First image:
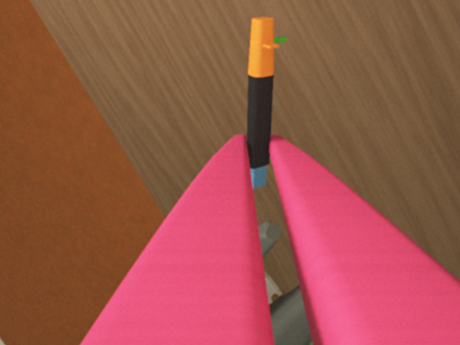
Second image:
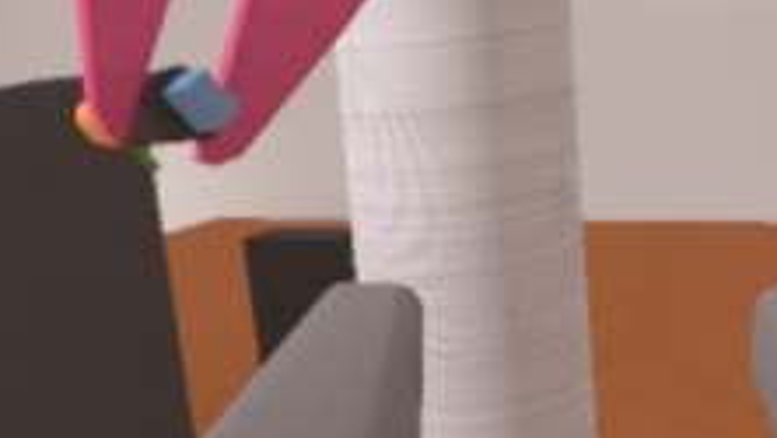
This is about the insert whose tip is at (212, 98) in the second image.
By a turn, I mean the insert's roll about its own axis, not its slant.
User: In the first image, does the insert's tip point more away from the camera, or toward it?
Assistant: away
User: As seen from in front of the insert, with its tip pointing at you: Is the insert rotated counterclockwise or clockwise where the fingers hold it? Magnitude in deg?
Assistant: clockwise, 29.8°
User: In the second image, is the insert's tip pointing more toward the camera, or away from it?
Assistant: toward
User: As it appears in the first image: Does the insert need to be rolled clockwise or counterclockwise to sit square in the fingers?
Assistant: clockwise
